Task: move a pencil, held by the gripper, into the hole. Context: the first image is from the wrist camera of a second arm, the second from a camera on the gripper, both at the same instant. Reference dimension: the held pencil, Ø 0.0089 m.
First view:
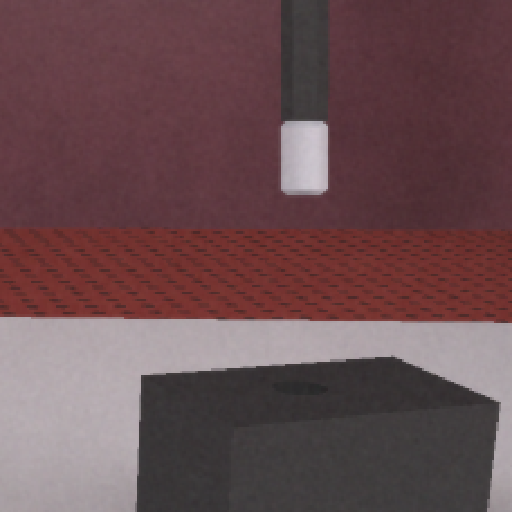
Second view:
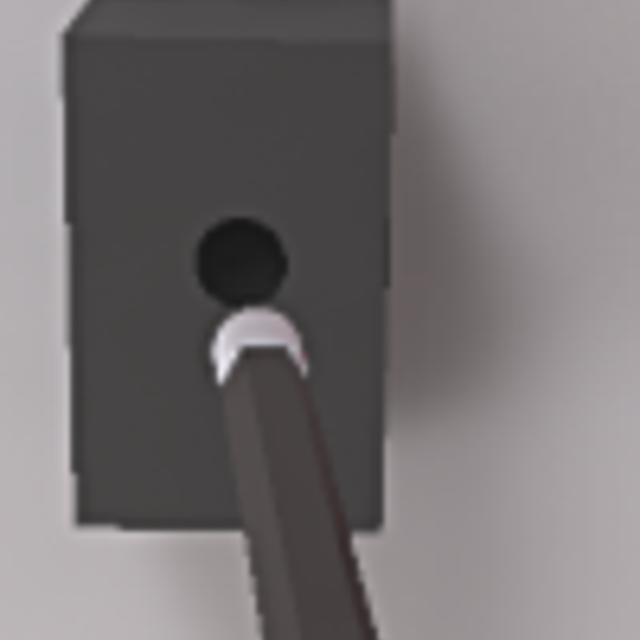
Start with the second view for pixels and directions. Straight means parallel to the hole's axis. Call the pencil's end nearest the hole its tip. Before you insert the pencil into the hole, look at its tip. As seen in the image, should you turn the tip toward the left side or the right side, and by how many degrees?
The right side, 6 degrees

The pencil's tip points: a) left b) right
a

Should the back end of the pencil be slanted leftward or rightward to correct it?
It should be slanted leftward.

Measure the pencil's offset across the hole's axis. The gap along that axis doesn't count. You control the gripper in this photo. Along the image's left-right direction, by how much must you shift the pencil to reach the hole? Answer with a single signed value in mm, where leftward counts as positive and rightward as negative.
+4 mm

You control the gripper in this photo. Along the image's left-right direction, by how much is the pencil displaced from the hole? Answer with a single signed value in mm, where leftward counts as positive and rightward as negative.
-4 mm

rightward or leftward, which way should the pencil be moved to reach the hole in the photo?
leftward
